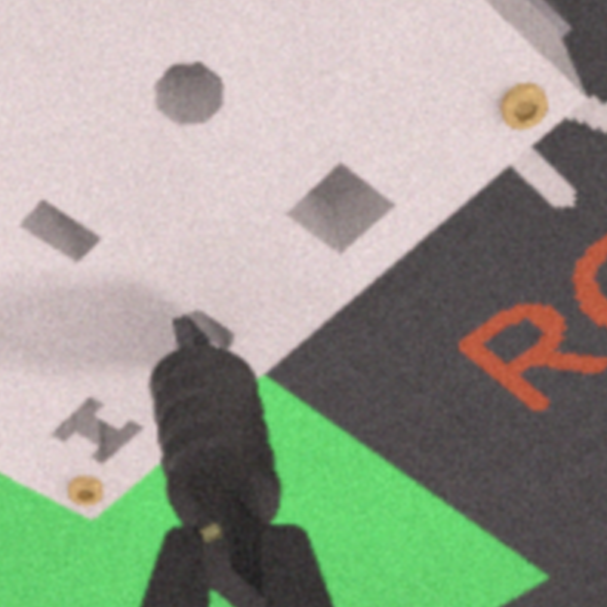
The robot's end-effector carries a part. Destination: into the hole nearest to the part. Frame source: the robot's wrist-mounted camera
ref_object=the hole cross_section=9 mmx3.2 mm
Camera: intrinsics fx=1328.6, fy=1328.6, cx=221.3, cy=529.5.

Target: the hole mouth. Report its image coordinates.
[209, 328]
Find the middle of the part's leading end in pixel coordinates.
[193, 331]
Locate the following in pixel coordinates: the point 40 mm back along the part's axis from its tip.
[237, 558]
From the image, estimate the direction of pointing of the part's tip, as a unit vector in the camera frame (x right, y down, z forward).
[-0.15, -0.78, 0.61]
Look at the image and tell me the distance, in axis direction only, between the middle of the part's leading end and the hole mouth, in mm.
1.6 mm
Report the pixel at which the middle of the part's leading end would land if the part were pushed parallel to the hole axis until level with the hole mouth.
[192, 323]
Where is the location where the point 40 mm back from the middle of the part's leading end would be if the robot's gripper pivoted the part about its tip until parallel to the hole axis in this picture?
[204, 550]
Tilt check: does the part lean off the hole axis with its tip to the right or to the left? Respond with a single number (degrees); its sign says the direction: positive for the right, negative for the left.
-6
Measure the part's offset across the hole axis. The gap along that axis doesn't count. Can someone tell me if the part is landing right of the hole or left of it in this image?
It's landing left of it.
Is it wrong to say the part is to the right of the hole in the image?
Yes
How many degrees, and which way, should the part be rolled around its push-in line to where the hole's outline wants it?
17° counterclockwise.
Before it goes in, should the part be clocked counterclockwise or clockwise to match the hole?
counterclockwise
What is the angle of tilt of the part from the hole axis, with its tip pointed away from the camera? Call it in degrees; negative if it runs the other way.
-3
